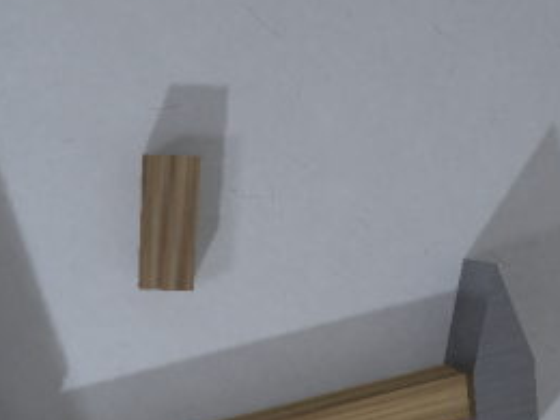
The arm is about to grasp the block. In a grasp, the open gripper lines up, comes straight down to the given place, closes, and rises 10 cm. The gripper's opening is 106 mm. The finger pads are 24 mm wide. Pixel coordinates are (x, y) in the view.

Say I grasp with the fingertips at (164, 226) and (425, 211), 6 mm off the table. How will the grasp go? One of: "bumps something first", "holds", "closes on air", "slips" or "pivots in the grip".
bumps something first
